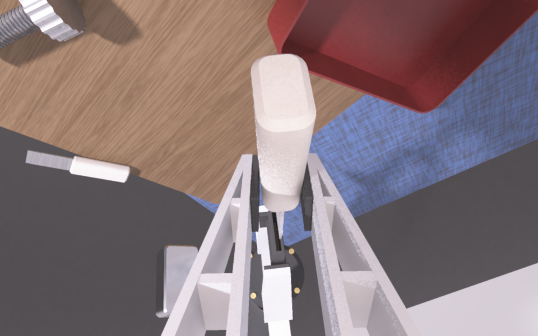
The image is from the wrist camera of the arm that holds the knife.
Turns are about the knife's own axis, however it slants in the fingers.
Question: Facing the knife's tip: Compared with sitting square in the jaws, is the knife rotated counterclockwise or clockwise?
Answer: clockwise
